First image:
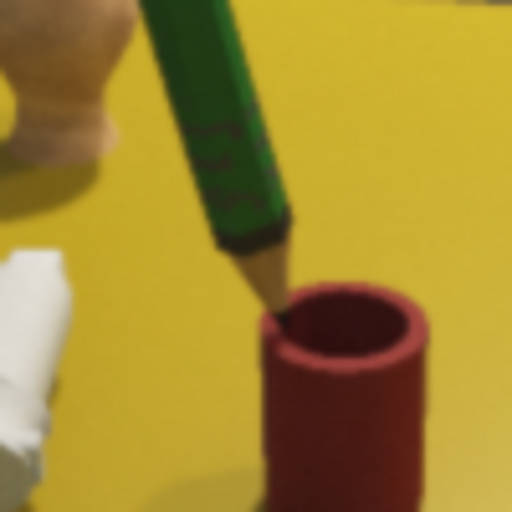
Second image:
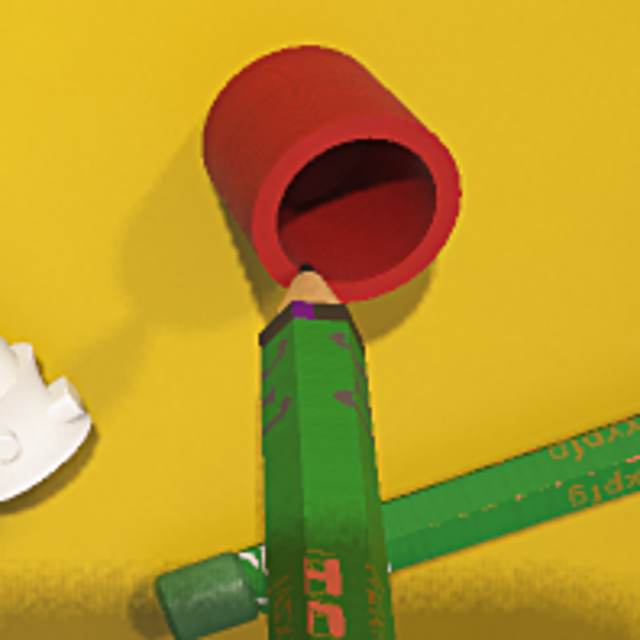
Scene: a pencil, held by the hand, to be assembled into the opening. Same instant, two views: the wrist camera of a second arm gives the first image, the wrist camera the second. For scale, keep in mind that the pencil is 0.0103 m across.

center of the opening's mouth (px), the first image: (343, 323)
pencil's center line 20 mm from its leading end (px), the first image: (241, 191)
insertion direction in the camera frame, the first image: [-0.09, 0.87, 0.48]
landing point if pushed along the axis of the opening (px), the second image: (305, 265)
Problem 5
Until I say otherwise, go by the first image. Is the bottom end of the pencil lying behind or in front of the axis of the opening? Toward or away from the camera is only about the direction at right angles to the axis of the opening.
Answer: in front
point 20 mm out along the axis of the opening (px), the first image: (345, 181)
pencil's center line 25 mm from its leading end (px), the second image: (315, 402)
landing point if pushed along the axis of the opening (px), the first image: (285, 330)
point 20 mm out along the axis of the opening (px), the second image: (414, 284)
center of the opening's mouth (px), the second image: (355, 212)
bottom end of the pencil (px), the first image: (285, 328)
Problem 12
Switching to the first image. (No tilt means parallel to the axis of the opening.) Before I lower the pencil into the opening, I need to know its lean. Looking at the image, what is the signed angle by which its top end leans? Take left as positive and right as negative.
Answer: 14.8°
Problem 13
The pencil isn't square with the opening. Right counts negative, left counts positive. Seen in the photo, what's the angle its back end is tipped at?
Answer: 14.8°
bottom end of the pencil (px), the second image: (306, 266)
